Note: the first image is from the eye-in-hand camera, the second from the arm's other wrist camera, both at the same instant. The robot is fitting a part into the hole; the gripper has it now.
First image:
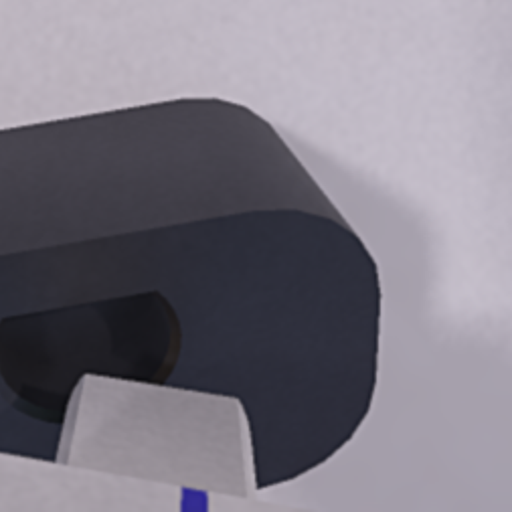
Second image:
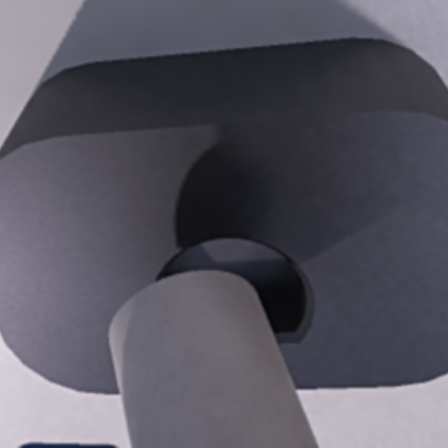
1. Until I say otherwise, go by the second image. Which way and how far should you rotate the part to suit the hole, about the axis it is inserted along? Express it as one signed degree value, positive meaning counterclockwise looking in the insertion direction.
+10°

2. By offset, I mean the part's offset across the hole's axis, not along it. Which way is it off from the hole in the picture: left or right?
Left

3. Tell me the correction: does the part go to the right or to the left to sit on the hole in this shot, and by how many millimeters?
To the right, 5.1 millimeters

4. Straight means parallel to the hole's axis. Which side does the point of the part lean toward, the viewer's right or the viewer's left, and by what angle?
The viewer's left, 18°

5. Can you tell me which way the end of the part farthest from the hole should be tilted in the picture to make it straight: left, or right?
Left

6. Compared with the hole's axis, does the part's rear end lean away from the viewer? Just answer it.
Yes

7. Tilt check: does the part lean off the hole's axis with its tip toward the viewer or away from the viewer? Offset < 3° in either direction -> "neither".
Toward

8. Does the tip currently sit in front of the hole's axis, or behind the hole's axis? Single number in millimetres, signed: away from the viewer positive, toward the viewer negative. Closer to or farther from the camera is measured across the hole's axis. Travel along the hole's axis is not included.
-3.3

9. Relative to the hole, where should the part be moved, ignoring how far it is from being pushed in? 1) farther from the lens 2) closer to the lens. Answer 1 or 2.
1
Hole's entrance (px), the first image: (85, 351)
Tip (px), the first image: (156, 433)
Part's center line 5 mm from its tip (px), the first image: (154, 468)
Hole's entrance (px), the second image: (232, 305)
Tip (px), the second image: (184, 321)
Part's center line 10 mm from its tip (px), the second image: (212, 413)
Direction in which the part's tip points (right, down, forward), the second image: [-0.21, -0.57, 0.80]
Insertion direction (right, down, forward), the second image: [0.10, -0.36, 0.93]
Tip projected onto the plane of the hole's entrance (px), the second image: (187, 278)
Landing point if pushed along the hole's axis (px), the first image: (136, 374)

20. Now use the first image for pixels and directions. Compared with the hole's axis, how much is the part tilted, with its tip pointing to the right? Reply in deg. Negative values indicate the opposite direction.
13

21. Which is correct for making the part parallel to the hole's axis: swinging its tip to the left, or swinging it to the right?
Left
